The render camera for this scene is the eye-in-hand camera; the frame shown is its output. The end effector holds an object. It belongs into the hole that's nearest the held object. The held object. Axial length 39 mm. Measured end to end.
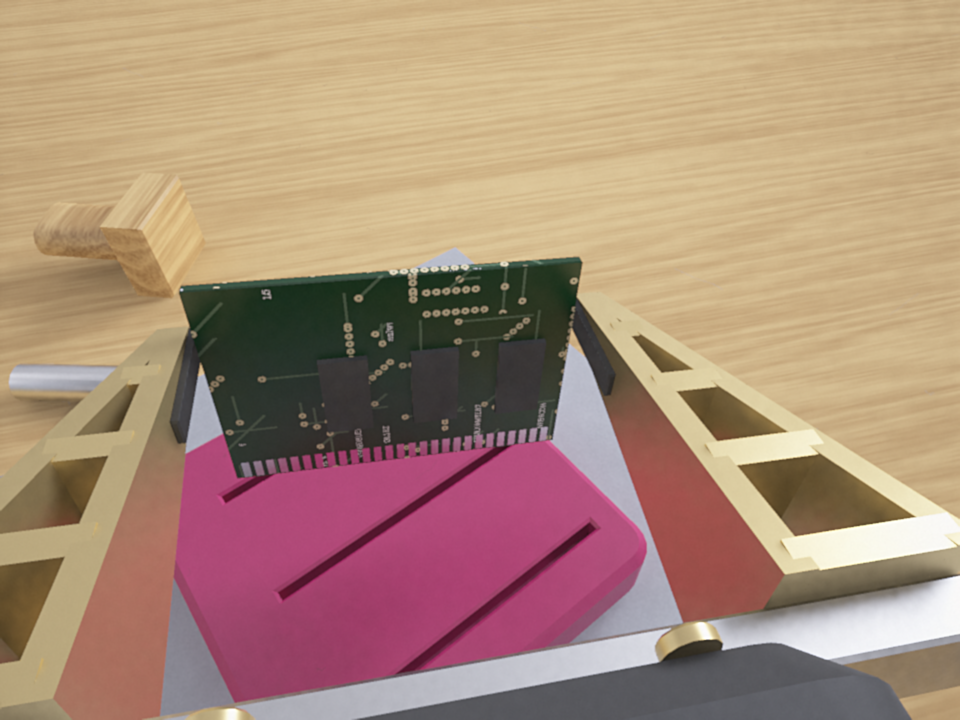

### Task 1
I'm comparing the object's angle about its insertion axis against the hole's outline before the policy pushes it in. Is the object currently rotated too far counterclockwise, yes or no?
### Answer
No.
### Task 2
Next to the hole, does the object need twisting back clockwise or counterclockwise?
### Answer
counterclockwise
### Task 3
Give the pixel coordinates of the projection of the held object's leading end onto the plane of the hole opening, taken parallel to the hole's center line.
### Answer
[412, 513]
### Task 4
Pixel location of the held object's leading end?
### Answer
[401, 455]
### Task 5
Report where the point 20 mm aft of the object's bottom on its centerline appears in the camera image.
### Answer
[396, 373]
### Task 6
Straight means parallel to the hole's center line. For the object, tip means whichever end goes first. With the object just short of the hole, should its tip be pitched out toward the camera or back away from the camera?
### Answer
Back away from the camera
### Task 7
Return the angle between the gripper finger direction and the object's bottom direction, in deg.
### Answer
90.0
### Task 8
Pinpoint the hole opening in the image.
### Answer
[404, 511]
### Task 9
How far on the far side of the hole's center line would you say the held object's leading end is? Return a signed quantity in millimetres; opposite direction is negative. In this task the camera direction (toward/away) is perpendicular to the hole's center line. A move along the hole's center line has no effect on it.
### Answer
-1.0
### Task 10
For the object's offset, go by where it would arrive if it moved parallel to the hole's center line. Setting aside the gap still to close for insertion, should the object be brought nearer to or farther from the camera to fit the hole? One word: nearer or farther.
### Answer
farther
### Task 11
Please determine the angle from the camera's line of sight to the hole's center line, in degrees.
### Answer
28.8
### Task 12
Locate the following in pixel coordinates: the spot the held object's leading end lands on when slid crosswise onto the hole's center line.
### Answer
[392, 453]
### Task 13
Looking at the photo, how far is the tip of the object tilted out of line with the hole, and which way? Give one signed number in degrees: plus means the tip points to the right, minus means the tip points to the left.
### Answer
-5.1°
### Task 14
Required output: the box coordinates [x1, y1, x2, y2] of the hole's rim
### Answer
[278, 437, 512, 598]
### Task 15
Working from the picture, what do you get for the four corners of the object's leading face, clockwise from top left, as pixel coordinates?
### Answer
[242, 471], [546, 434], [548, 441], [242, 478]
